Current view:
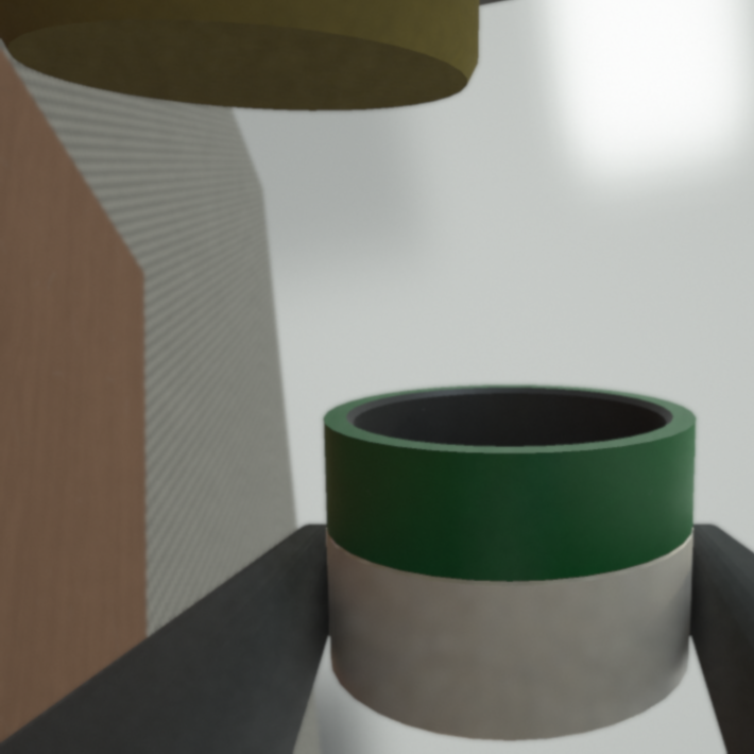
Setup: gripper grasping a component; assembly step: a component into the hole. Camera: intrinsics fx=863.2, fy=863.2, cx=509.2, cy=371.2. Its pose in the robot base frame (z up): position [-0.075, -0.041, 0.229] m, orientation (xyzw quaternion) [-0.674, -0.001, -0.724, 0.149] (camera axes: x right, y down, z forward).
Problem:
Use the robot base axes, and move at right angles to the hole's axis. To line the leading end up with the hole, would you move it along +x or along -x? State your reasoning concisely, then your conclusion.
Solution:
Move right ≈ 18.4 mm, along [0.06, -0.18, 0.98]
Move farther from the camera ≈ 27.5 mm, along [0.94, 0.35, 0.01]
x: 18.4 × 0.06 + 27.5 × 0.94 = 27.0 mm
Answer: +x
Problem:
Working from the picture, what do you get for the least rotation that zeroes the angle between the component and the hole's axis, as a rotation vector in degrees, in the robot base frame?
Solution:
[-1, 0, 0]
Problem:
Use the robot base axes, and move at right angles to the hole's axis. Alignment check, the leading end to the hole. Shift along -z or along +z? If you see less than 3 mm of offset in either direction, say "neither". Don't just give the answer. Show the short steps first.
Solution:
Move right ≈ 18.4 mm, along [0.06, -0.18, 0.98]
Move farther from the camera ≈ 27.5 mm, along [0.94, 0.35, 0.01]
z: 18.4 × 0.98 + 27.5 × 0.01 = 18.3 mm
Answer: +z
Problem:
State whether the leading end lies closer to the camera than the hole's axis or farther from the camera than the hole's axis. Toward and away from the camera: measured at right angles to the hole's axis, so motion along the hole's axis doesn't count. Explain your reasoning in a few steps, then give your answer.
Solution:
Leading end at (254, 76), hole at (509, 411)
Gap along the axis ≈ 25.7 mm
Pushed straight in, it lands at (270, 494)
Its miss has a component of 73.9 px closer to the camera
Scale that way ≈ 2.69 px/mm
Offset = 73.9 / 2.69 = 27.5 mm
Answer: Closer
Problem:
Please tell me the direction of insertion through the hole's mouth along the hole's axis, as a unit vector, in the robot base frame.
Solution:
[0.35, -0.92, -0.18]
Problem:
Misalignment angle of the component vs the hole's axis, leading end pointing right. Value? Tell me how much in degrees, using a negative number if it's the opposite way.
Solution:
-1
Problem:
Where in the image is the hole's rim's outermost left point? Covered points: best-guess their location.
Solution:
(353, 414)
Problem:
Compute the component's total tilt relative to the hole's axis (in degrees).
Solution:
1
